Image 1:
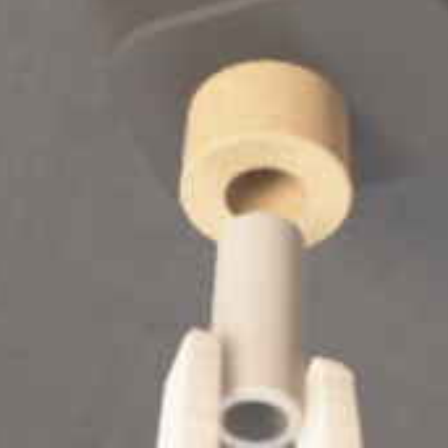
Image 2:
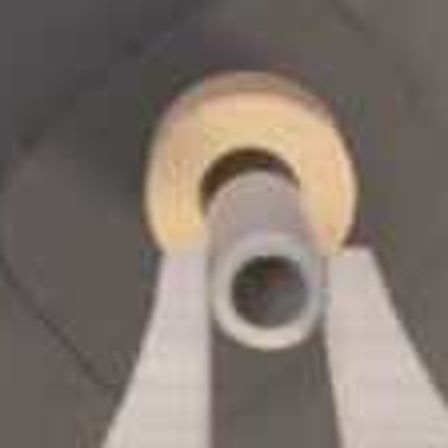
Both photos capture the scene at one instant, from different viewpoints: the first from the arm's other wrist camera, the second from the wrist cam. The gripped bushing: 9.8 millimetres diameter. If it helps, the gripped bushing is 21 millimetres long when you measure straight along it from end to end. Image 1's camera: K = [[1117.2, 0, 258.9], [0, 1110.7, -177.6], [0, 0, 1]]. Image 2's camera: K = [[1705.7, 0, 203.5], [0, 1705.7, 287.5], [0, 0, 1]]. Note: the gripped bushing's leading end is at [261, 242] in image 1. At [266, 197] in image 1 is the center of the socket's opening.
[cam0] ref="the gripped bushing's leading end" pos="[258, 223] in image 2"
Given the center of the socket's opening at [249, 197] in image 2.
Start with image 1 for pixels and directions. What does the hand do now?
Move the gripped bushing 1 mm further from the camera. Then guide it straight in.
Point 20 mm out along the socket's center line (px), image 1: [262, 348]
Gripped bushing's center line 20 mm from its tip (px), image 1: [255, 408]
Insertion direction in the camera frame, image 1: [0.02, -0.49, 0.87]
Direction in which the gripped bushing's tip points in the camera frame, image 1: [0.03, -0.48, 0.88]
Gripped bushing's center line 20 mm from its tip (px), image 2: [268, 287]
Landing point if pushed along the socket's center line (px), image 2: [255, 204]
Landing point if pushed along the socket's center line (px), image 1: [263, 192]
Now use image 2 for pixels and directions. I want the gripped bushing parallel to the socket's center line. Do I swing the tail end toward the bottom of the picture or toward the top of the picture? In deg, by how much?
Up, 1°
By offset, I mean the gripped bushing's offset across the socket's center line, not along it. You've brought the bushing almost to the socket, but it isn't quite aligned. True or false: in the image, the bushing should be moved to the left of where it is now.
True
